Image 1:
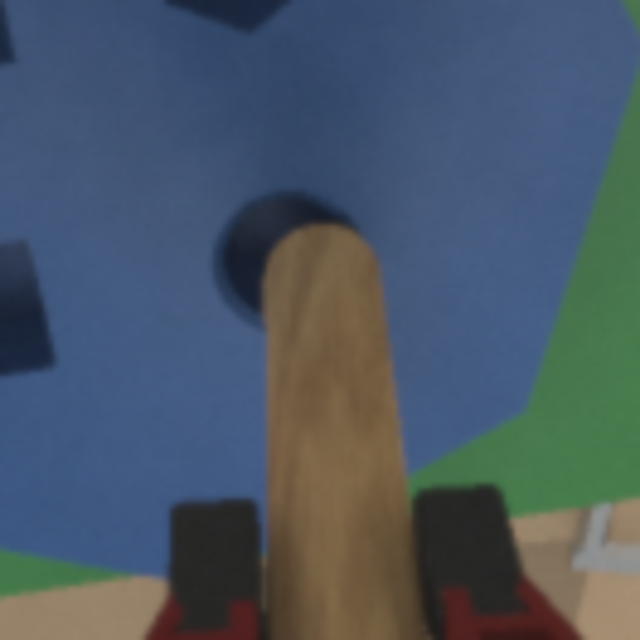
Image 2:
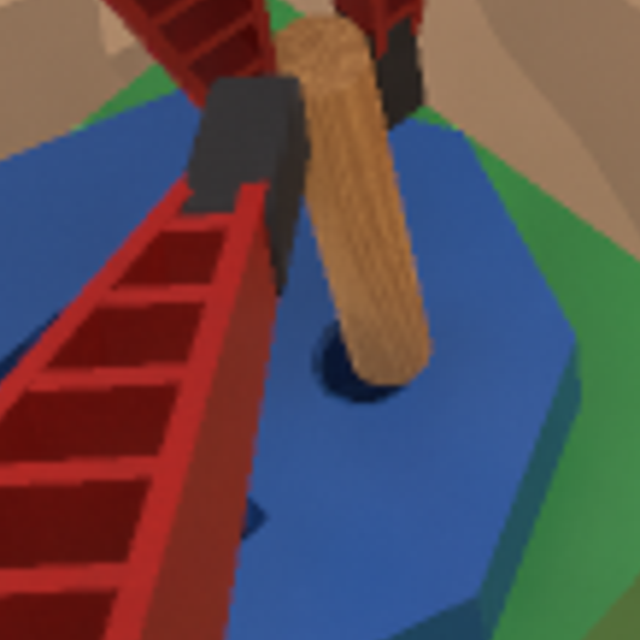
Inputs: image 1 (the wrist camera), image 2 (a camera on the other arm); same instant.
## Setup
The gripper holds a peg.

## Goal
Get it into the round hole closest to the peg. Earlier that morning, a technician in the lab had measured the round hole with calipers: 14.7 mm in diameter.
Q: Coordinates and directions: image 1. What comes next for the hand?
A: Shift the peg 3.5 mm left and 2.0 mm toward the camera. Then push it straight in.
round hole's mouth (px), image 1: [289, 263]
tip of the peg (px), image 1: [322, 277]
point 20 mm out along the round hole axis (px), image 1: [297, 340]
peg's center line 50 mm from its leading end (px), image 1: [338, 514]
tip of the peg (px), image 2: [390, 348]
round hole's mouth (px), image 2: [365, 357]
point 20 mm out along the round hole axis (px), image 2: [349, 290]
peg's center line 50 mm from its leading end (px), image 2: [348, 180]
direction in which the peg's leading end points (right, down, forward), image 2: [0.04, 0.60, 0.80]
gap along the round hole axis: 0.4 mm
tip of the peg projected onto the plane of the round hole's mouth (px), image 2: [390, 350]
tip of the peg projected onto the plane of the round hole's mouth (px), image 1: [322, 276]
